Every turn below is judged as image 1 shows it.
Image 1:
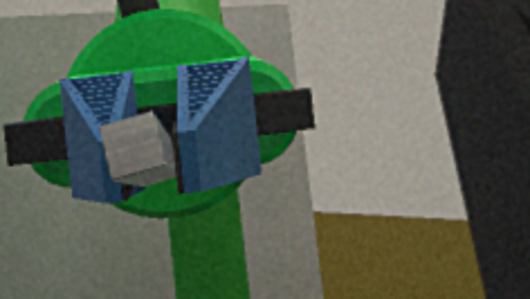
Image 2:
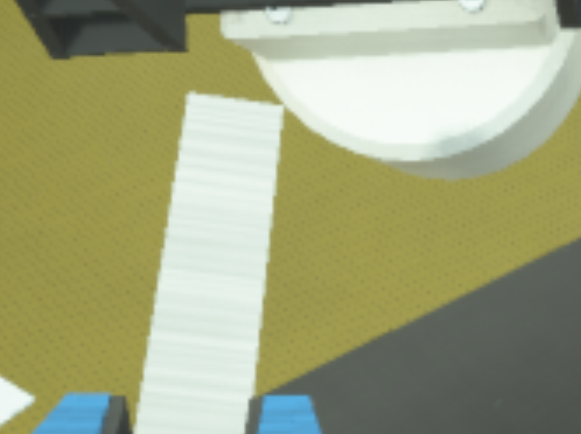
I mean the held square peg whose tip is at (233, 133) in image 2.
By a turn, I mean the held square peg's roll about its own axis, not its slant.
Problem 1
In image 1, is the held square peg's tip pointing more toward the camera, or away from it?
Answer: toward

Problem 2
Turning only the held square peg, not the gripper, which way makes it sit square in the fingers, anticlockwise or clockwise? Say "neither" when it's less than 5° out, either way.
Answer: clockwise
